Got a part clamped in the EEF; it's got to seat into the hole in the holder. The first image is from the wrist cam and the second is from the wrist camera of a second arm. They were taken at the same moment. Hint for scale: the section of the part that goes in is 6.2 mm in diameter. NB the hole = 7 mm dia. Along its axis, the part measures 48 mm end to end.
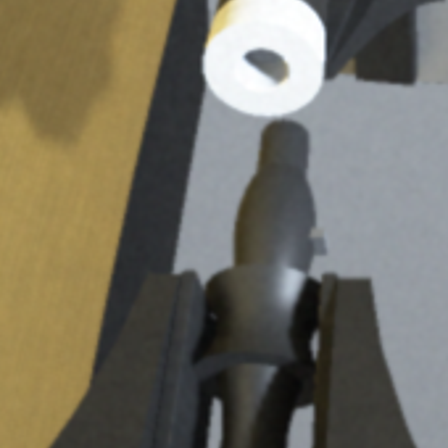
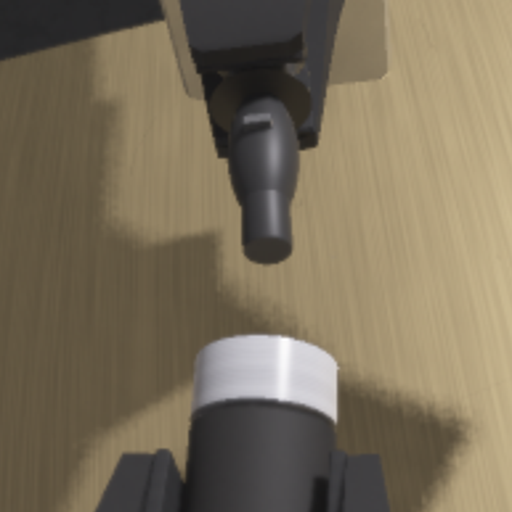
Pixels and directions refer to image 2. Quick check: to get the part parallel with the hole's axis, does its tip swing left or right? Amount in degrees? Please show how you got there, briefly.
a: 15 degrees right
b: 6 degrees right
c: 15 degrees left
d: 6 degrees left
Tip at [268, 251]
30 mm back along its center line: [260, 76]
If it were straight, that would be at [281, 70]
The difference has a component of 21.5 px left
At about 7.09 px/mm, that's 21.5 / 7.09 = 3.0 mm
Its rear end leans asin(3.0 / 30) = 6° that way, so its tip points right
Final answer: d
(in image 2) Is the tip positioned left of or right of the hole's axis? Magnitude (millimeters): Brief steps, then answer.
Tip at [268, 251], hole at [266, 367]
Gap along the axis ≈ 13.5 mm
Pushed straight in, it lands at [261, 351]
Its miss has a component of 5.8 px left
Scale that way ≈ 8.78 px/mm
Offset = 5.8 / 8.78 = 0.7 mm
Final answer: left, 0.7 mm
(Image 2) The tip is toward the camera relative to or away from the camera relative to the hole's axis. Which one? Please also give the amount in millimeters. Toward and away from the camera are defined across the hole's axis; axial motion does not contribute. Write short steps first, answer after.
Image 2: tip at [268, 251], hole at [266, 367]
Image 1: tip at [285, 134], hole at [262, 70]
Let g be the gap along the axis, d the offset away from image 2's camera, and s the offset to the right in image 2
s ≈ -0.7 mm
In image 2 it looks 14.0 mm out along the axis: 0.91 g - 0.43 d = 14.0
In image 1 it looks 4.1 mm across the axis (right is positive): -0.92 d - 0.4 s = 4.1
Solving: g = 13.4 mm, d = -4.2 mm
Final answer: toward, 4.2 mm
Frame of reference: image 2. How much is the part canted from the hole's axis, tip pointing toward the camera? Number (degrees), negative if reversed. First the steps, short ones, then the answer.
Tip at [268, 251]
30 mm back along its center line: [260, 76]
If it were straight, that would be at [281, 70]
The difference has a component of 6.7 px away from the camera
At about 4.86 px/mm, that's 6.7 / 4.86 = 1.4 mm
Its rear end leans asin(1.4 / 30) = 3° that way, so its tip points toward the camera
Final answer: 3
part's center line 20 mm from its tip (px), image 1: [271, 267]
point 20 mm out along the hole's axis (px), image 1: [247, 171]
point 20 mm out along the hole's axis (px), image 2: [275, 226]
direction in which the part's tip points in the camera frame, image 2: [0.13, 0.73, -0.67]
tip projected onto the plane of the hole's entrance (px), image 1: [293, 68]
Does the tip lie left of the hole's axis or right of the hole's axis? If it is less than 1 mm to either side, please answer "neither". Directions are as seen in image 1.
right
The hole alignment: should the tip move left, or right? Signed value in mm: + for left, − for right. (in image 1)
4.1
